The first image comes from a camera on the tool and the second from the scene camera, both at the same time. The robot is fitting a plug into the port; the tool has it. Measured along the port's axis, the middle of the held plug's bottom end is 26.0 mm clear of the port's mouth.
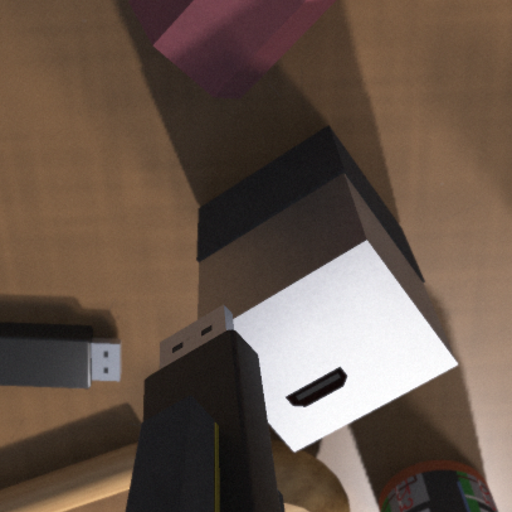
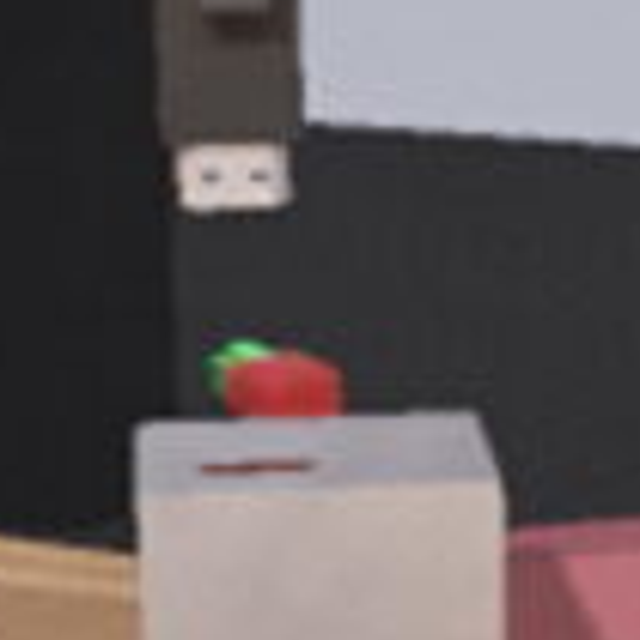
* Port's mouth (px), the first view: (318, 389)
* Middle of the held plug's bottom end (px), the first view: (198, 330)
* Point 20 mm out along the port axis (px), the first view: (330, 455)
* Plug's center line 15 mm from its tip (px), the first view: (202, 392)
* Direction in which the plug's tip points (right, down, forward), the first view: [-0.05, -0.49, 0.87]
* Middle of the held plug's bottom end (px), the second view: (235, 203)
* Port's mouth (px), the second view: (257, 467)
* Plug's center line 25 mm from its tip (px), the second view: (228, 20)
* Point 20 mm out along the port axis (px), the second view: (253, 309)
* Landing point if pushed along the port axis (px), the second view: (241, 393)
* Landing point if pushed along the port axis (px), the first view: (200, 254)
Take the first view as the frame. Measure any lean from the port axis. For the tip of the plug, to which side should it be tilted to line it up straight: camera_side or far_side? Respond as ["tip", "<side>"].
["tip", "far_side"]
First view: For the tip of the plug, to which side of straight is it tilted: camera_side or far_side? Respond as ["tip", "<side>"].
["tip", "camera_side"]
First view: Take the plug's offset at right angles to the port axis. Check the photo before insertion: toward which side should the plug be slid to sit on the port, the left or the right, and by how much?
The right, 22.7 mm
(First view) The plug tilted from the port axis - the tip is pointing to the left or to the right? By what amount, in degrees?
Left, 2.6°
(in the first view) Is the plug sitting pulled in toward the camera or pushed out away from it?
Pulled in toward the camera, 37.4 mm.
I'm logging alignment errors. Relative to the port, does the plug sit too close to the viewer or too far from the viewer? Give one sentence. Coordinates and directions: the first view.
It sits too close to the viewer.
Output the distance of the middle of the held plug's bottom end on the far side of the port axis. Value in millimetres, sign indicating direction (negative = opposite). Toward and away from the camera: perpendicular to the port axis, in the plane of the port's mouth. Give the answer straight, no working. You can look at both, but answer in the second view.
43.7
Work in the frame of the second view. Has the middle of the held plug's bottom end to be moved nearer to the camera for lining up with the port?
Yes
